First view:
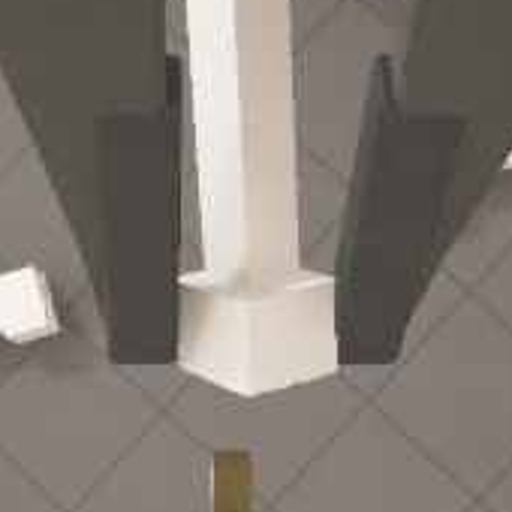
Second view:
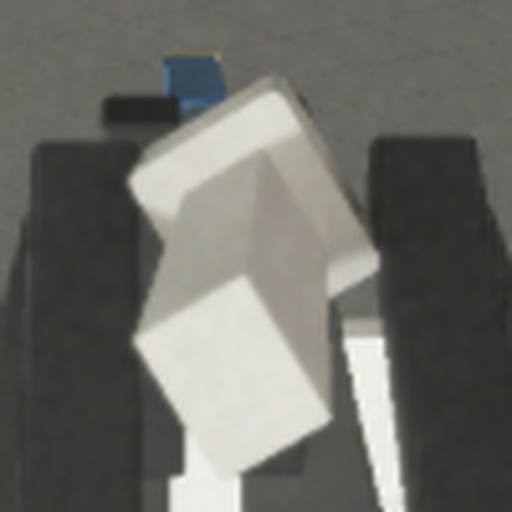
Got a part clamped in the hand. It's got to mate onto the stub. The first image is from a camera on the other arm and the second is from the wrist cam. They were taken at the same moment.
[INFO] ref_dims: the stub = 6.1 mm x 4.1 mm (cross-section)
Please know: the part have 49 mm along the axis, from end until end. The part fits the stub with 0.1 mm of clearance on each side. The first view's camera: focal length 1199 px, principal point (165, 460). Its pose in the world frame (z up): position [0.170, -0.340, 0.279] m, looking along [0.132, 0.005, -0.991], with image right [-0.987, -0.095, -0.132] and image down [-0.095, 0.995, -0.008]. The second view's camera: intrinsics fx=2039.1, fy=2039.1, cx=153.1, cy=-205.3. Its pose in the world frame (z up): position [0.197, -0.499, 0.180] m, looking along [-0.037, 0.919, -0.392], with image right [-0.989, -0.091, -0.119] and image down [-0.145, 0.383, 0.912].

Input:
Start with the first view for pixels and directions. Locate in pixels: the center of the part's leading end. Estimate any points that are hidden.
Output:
(256, 369)
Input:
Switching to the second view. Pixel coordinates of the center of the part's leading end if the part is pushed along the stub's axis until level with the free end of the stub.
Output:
(253, 173)
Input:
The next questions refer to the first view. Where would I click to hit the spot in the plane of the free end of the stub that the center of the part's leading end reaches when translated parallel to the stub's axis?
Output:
(254, 438)
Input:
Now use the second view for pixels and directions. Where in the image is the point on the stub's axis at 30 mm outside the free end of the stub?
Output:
(231, 366)
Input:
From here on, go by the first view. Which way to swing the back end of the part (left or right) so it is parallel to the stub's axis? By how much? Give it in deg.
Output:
Right, 5°
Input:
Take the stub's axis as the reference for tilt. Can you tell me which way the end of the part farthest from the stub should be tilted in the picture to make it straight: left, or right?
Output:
Right
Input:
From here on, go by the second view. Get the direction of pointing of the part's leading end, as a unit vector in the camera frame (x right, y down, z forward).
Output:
[0.08, 0.00, 1.00]
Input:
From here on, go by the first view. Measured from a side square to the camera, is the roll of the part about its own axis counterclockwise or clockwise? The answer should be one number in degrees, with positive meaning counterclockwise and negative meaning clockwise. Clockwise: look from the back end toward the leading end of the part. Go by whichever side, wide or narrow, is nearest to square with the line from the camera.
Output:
34
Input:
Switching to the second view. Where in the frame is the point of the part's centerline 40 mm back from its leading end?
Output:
(238, 333)
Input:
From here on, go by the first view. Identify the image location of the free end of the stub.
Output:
(231, 461)
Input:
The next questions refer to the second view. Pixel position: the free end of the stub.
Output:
(216, 261)
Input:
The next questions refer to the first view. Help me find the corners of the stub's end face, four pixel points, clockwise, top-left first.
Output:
(211, 450), (249, 450), (252, 472), (213, 472)
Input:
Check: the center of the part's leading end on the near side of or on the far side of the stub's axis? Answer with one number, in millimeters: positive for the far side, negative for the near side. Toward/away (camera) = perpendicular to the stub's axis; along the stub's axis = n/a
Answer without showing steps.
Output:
7.0
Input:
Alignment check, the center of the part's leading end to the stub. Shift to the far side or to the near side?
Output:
Near side
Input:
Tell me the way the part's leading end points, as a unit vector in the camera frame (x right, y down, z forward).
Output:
[0.08, 0.92, 0.38]
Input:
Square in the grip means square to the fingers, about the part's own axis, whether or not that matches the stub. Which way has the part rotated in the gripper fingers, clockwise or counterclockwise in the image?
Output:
Counterclockwise
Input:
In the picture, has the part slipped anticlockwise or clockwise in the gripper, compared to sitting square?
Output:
anticlockwise
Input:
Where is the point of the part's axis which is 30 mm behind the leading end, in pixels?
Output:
(241, 87)
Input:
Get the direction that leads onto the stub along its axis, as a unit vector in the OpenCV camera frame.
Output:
[0.00, 0.92, 0.38]
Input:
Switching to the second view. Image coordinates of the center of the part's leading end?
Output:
(258, 193)
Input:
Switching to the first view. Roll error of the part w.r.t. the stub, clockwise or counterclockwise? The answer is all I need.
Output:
Counterclockwise
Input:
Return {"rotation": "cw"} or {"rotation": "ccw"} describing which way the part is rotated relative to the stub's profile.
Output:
{"rotation": "ccw"}
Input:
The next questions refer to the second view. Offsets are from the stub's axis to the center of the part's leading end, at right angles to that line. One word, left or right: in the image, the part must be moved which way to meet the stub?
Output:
left
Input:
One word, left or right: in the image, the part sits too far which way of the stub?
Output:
right
